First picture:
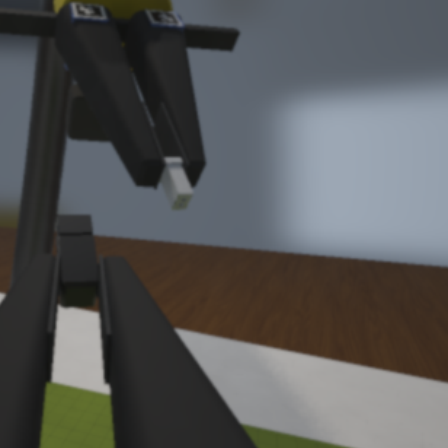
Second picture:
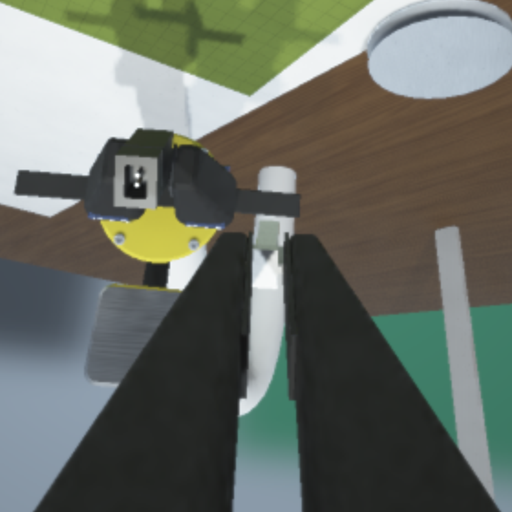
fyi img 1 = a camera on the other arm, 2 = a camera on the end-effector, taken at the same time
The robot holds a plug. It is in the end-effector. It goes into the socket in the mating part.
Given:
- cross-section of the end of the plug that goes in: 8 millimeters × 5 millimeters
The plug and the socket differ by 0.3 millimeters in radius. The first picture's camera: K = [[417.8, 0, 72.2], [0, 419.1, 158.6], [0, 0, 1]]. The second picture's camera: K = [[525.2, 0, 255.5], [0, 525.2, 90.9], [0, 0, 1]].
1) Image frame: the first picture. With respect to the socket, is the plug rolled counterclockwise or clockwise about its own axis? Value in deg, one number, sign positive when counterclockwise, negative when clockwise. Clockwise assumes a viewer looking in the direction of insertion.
3
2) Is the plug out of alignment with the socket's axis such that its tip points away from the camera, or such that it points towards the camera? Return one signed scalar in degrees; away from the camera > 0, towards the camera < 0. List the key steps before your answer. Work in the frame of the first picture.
Tip at (182,202)
10 mm back along its center line: (172,178)
If it were straight, that would be at (174,179)
The difference has a component of 1.4 px towards the camera
At about 2.08 px/mm, that's 1.4 / 2.08 = 0.7 mm
Its rear end leans asin(0.7 / 10) = 4° that way, so its tip points away from the camera
=> 4
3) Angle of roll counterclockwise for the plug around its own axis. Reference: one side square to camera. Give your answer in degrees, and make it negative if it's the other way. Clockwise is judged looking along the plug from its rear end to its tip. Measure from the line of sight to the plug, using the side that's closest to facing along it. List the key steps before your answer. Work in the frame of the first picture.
Across its tip, its midline runs from (175,202) to (190,202)
Square to the camera, that would run from (174,205) to (190,199)
So it's rolled about 31° counterclockwise
=> 31
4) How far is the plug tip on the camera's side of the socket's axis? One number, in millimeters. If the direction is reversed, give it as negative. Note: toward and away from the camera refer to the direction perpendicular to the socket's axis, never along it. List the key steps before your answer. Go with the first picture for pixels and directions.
The first picture: tip at (182,202), socket at (72,227)
The second picture: tip at (269,234), socket at (135,182)
Let g be the gap along the axis, d the offset away from the first picture's camera, and s the offset to the right in the first picture
s ≈ 35.0 mm
In the first picture it looks 4.4 mm out along the axis: 0.79 g - 0.6 d + 0.1 s = 4.4
In the second picture it looks -5.2 mm out along the axis: 0.44 g - 0.88 d - 0.17 s = -5.2
Solving: g = 0.8 mm, d = -0.5 mm
=> 0.5
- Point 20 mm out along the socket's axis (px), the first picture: (68,182)
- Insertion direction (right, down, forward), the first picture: [0.08, 0.68, -0.73]
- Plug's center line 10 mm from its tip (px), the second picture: (266,257)
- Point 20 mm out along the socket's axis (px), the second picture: (112,219)
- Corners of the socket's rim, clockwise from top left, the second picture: (124,164), (147,166), (146,200), (123,198)
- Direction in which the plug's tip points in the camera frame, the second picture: [0.08, -0.25, 0.96]
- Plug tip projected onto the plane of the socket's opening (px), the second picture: (269,233)
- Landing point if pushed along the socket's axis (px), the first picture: (183,203)
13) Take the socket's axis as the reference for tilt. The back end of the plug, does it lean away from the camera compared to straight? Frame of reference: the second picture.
Yes
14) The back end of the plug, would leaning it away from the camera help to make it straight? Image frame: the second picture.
No
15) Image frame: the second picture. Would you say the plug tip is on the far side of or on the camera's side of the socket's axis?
Far side
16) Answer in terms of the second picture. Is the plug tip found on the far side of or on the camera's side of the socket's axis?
Far side
